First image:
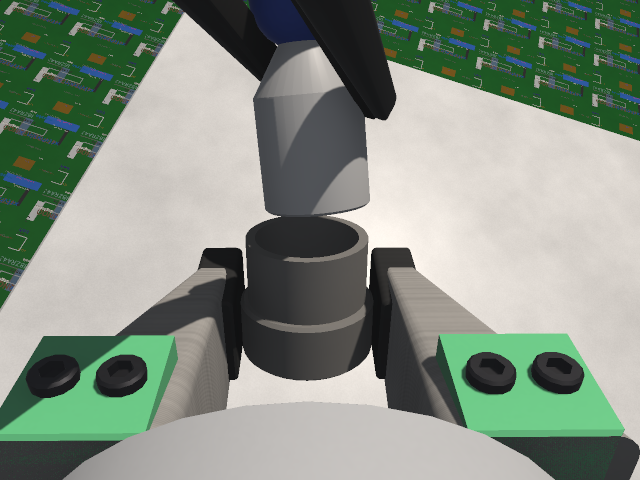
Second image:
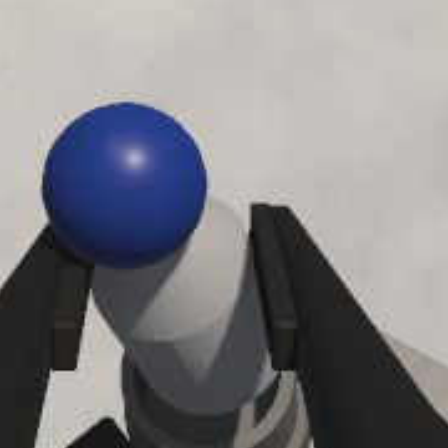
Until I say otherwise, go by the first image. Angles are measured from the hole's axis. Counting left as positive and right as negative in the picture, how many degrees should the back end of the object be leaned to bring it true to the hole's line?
-5°
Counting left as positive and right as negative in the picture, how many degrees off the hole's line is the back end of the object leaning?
5°
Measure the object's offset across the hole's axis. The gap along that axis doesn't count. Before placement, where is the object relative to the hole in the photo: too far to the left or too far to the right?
It's too far to the right.
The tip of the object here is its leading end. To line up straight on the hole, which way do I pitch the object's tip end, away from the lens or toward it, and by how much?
Away from the lens, 9°
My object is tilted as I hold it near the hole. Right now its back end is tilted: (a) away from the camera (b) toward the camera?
a
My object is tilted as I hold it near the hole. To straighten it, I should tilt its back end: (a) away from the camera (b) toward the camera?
b
